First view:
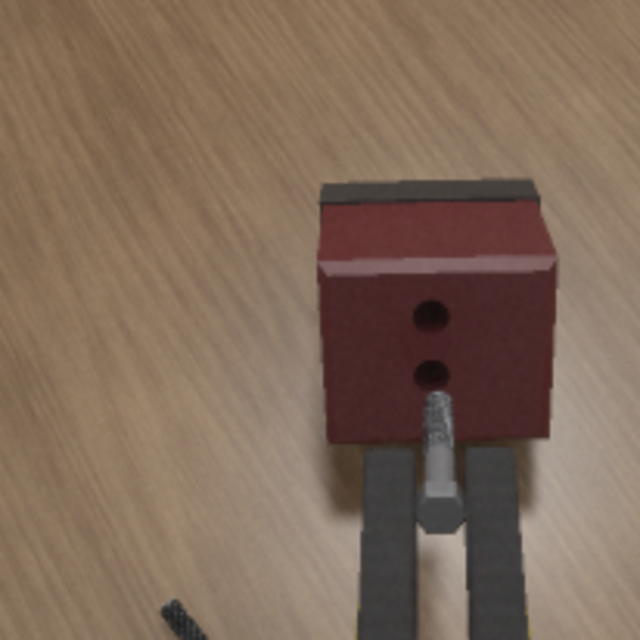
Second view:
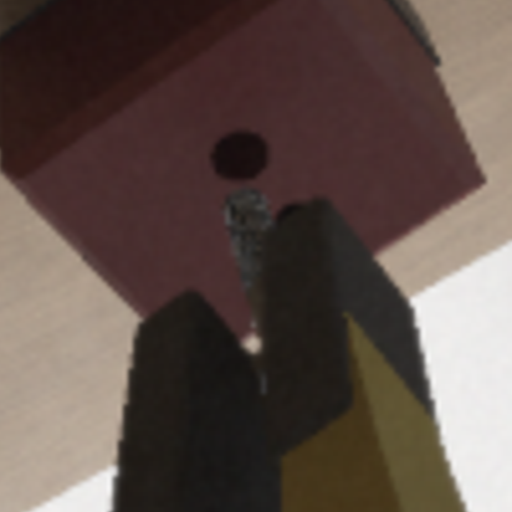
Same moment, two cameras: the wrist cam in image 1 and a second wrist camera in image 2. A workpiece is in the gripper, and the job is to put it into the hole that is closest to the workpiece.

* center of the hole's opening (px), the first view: (431, 376)
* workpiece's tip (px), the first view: (438, 403)
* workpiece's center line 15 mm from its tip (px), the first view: (439, 459)
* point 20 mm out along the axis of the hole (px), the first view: (438, 444)
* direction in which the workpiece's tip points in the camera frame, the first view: [0.02, -0.59, 0.81]
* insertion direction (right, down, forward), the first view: [-0.02, -0.58, 0.82]
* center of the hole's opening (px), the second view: (240, 156)
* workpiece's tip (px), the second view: (244, 206)
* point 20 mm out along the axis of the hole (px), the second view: (269, 278)
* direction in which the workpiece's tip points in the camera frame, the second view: [-0.13, -0.53, 0.84]
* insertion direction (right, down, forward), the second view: [-0.10, -0.56, 0.82]
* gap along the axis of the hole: 8 mm
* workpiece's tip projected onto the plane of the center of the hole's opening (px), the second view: (234, 159)
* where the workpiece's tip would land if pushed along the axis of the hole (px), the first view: (435, 376)
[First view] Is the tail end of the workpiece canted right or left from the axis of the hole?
left
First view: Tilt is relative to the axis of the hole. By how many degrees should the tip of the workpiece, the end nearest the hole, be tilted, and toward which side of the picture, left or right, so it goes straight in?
2° to the left
